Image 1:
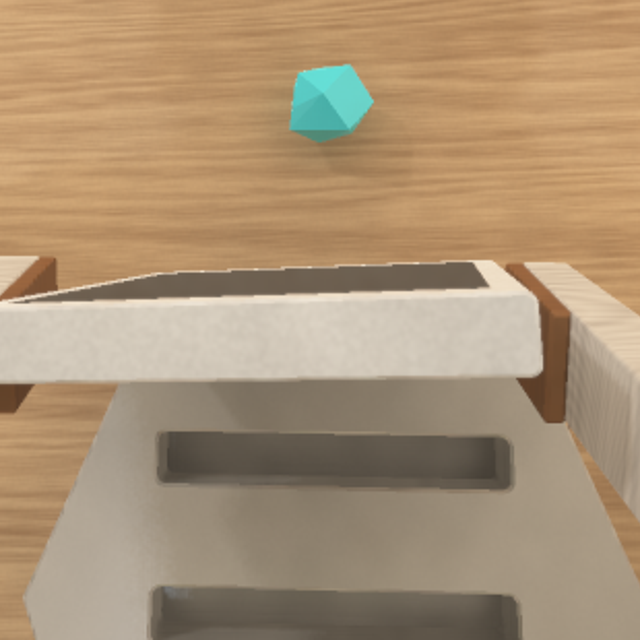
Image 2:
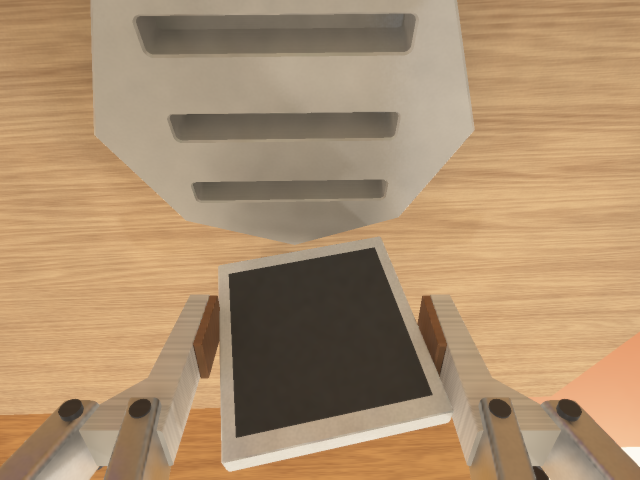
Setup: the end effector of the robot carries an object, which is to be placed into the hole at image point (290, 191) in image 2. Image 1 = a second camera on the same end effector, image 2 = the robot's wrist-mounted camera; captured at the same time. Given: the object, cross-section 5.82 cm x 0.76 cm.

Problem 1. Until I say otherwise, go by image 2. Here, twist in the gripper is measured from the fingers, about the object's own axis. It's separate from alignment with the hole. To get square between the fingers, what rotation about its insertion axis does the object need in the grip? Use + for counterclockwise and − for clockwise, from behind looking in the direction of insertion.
-3.5°
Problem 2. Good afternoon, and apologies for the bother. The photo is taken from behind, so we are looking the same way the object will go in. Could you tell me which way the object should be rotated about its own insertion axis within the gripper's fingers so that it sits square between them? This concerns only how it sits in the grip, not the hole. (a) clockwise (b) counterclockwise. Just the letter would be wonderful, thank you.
a
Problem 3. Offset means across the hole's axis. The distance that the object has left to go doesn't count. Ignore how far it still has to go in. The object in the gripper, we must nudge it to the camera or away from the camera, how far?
To the camera, 28 mm.
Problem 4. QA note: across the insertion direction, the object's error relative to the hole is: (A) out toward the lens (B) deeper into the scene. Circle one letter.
B
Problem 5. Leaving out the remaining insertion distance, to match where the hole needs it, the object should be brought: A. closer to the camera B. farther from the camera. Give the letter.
A
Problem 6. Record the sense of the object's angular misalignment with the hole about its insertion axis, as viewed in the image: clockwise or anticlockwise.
anticlockwise
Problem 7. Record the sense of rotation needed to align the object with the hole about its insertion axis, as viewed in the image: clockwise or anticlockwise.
clockwise
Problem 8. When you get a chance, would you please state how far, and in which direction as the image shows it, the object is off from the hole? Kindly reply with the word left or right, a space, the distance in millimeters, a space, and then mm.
right 4 mm
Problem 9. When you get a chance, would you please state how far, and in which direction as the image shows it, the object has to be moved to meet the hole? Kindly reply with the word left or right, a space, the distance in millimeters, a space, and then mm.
left 4 mm
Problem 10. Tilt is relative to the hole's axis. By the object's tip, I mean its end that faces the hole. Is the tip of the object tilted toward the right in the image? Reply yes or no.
no
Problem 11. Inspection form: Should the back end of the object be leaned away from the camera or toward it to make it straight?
The back end should be leaned 8.6° away from the camera.
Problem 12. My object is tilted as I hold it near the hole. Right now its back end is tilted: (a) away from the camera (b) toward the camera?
b
